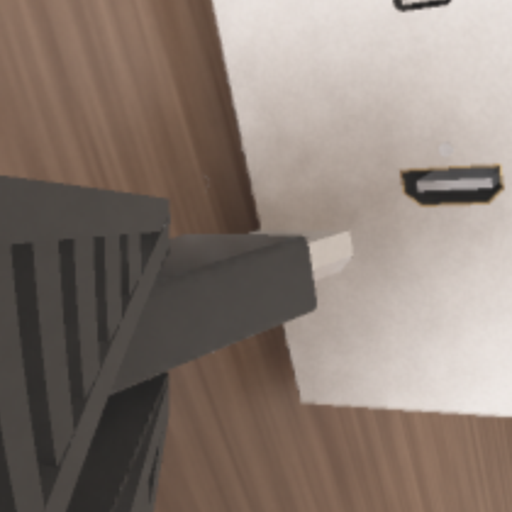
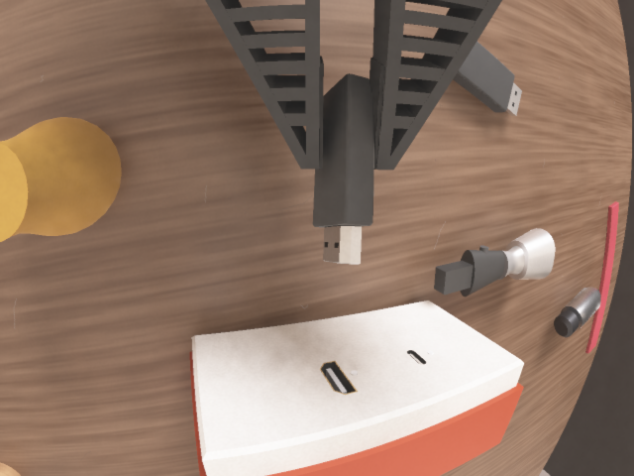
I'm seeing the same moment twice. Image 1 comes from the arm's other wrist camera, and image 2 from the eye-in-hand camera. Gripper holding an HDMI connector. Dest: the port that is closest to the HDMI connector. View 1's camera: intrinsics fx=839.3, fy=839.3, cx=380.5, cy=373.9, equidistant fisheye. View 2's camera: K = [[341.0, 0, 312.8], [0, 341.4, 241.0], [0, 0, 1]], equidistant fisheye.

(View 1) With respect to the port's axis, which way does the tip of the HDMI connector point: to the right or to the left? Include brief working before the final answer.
Tip at [307, 249]
20 mm back along its center line: [162, 297]
If it were straight, that would be at [203, 323]
The difference has a component of 45.3 px to the left
At about 8.63 px/mm, that's 45.3 / 8.63 = 5.2 mm
Its back end leans asin(5.2 / 20) = 15° that way, so its tip points to the right
So: Right
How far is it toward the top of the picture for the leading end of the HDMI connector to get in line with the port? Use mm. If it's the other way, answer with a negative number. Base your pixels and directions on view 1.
-0.6
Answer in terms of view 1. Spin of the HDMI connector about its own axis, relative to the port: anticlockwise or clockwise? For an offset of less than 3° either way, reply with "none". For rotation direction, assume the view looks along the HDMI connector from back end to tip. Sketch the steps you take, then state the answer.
Across its tip, its midline runs from [304, 229] to [310, 269]
Matched to the port, that would run from [304, 229] to [309, 268]
So it's rolled about 1° anticlockwise
So: none
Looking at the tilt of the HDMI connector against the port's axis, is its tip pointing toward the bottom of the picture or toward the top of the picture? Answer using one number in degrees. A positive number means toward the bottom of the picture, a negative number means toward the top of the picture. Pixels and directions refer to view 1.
+4
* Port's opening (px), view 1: [452, 186]
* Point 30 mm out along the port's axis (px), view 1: [358, 259]
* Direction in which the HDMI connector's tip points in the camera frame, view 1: [0.63, -0.33, 0.70]
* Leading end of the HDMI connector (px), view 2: [338, 262]
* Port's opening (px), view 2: [336, 377]
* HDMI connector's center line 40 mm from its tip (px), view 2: [343, 109]
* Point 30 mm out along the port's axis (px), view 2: [341, 274]
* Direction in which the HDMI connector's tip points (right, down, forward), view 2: [-0.04, 1.00, -0.01]
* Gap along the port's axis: 30.9 mm
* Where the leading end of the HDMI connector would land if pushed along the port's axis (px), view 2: [333, 365]
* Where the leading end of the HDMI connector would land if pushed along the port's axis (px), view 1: [413, 176]
